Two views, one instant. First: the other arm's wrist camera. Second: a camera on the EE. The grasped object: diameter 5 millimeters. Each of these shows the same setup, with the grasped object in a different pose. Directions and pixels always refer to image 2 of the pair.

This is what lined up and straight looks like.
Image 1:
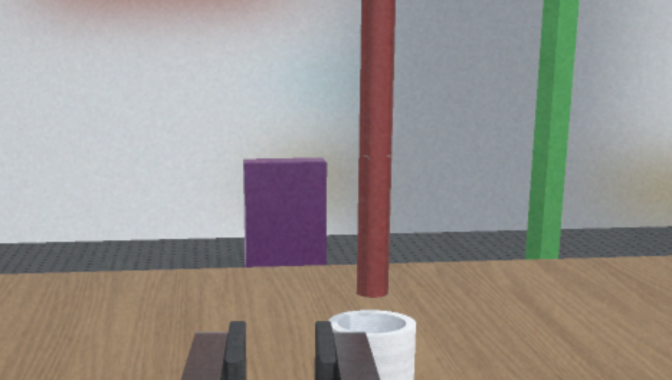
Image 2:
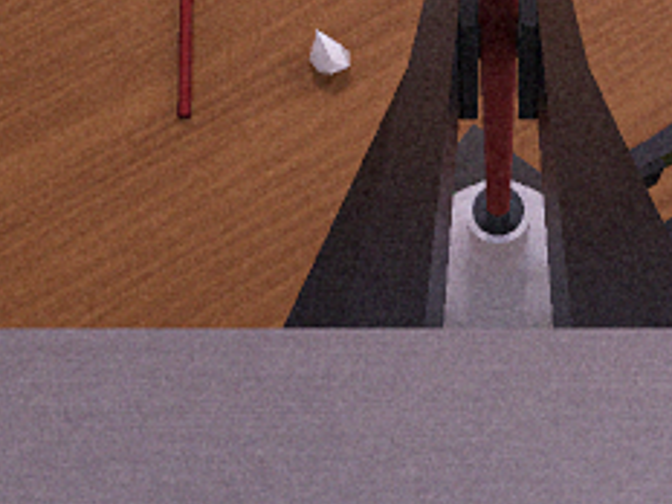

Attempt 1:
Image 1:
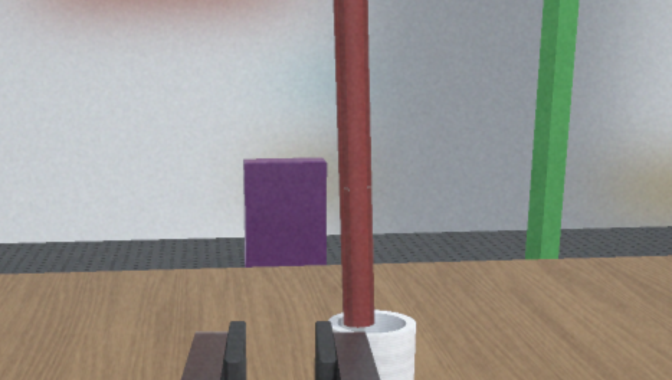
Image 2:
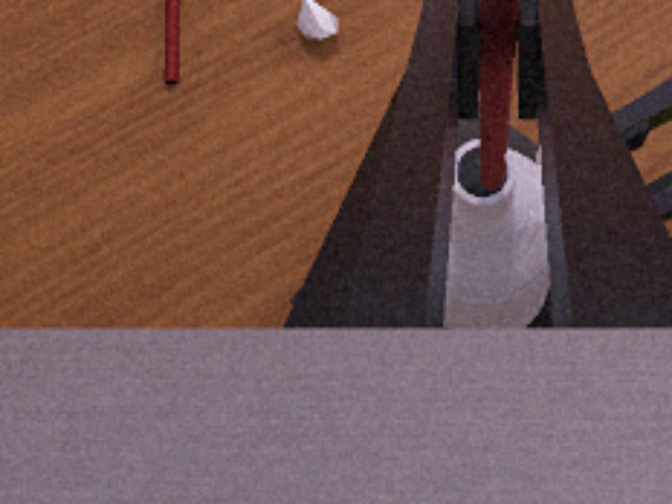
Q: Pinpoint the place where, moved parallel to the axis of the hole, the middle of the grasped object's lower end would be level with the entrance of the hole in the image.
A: [491, 177]

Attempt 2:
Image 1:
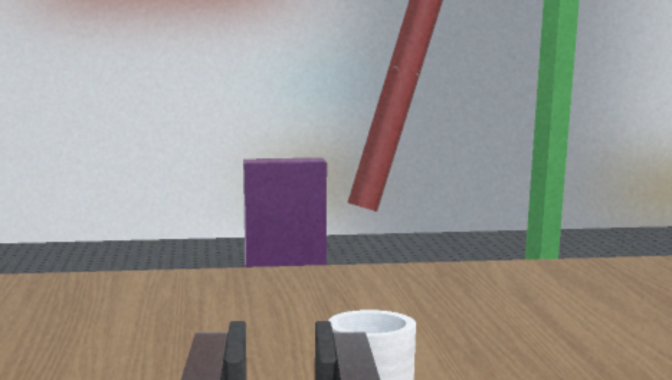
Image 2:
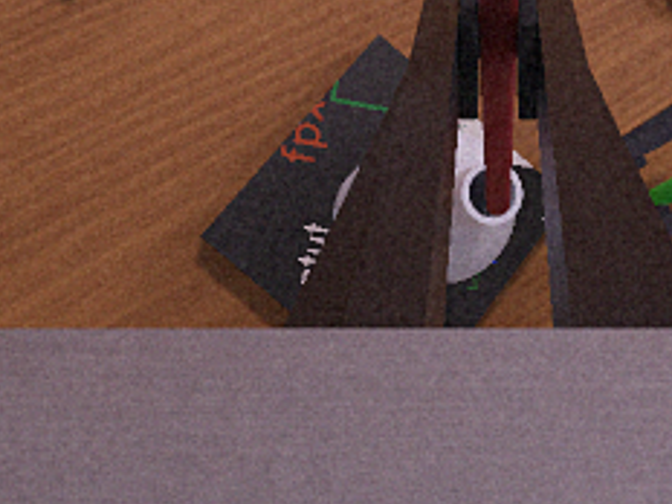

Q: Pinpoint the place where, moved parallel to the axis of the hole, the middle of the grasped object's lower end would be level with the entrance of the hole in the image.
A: [477, 208]

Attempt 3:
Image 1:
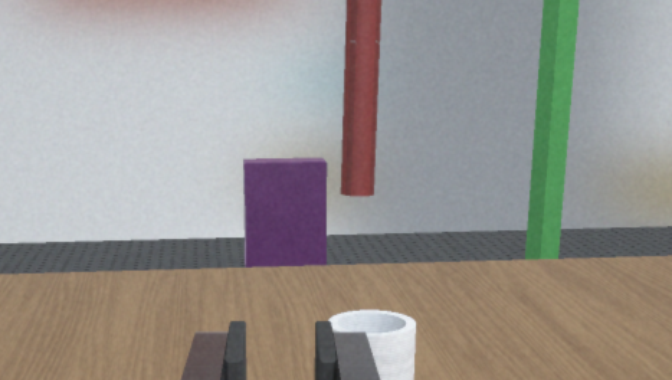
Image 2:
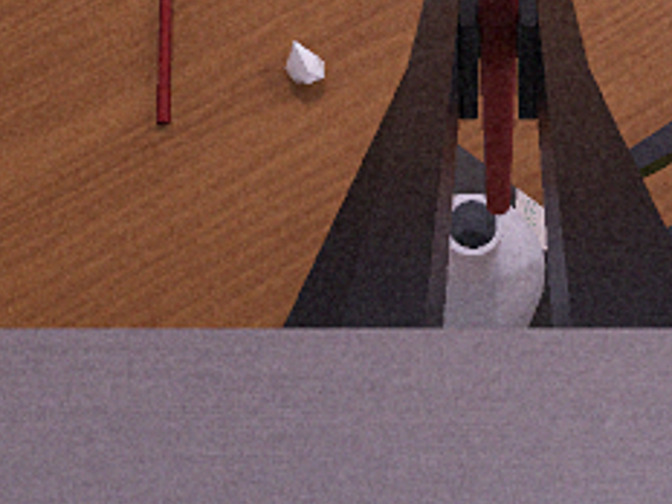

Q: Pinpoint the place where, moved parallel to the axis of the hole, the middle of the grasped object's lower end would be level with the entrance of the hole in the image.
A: [494, 227]
